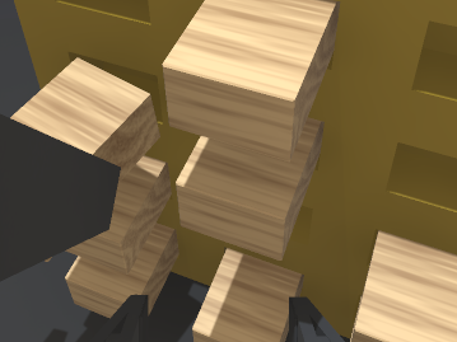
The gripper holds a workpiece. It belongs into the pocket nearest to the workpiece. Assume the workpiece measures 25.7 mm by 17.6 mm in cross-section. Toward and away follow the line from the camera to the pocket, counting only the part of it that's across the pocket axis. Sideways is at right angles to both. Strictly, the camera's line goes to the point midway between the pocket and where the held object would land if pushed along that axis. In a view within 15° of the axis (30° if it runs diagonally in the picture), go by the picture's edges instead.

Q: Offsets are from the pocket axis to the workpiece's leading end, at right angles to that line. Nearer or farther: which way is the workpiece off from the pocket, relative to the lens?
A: Nearer
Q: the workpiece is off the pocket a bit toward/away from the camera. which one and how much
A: toward, 4.2 mm
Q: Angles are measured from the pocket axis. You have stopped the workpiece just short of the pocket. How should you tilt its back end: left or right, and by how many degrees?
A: Right, 9°
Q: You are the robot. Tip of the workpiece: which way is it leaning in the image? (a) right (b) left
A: a
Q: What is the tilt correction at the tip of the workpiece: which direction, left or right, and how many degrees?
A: Left, 9°
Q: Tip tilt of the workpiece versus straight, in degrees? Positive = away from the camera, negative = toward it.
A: -10°
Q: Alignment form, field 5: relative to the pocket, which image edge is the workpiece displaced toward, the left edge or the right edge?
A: Right edge
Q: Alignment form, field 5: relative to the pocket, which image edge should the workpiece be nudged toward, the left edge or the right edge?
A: Left edge
